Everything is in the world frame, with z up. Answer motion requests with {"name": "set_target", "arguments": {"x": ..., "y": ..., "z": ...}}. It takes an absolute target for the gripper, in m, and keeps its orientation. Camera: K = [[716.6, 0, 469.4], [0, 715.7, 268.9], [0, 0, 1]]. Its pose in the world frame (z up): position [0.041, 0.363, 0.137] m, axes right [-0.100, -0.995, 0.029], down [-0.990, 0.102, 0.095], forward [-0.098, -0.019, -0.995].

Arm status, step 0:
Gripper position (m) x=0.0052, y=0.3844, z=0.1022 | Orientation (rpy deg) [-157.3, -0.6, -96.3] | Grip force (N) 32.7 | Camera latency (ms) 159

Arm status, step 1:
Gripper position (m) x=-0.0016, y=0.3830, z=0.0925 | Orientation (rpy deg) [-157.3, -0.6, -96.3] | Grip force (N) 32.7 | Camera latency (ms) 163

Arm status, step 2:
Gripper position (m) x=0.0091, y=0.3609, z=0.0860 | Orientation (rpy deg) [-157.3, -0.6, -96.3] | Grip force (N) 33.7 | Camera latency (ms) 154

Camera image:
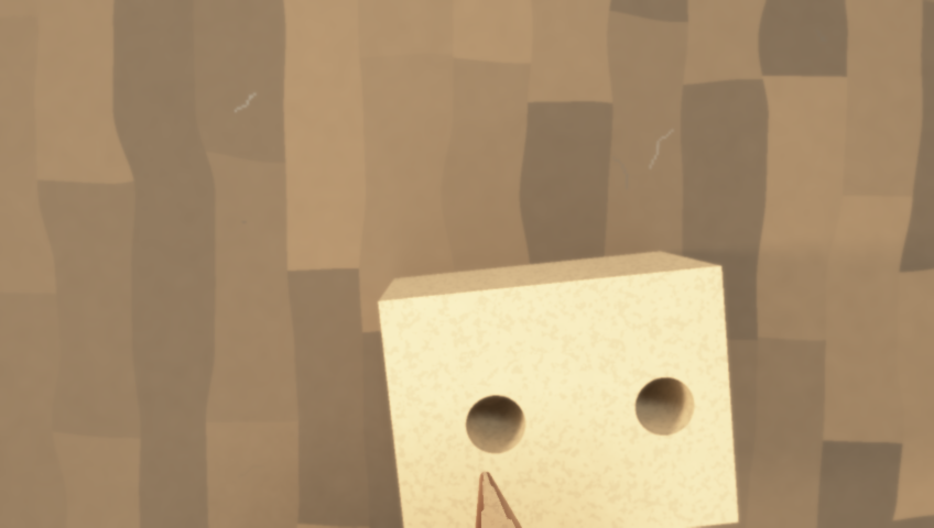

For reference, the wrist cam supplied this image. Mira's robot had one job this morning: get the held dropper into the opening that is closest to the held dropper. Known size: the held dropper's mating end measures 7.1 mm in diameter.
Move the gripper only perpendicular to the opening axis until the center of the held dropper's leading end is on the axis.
{"name": "set_target", "arguments": {"x": 0.0080, "y": 0.3583, "z": 0.0860}}
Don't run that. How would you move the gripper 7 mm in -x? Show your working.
Now at x=0.0091, y=0.3609, z=0.0860
Move by x=-0.0070, y=0.0000, z=0.0000
x: 0.0091 - 0.0070 = 0.0021
y: 0.3609 + 0.0000 = 0.3609
z: 0.0860 + 0.0000 = 0.0860
Answer: {"name": "set_target", "arguments": {"x": 0.0021, "y": 0.3609, "z": 0.0860}}
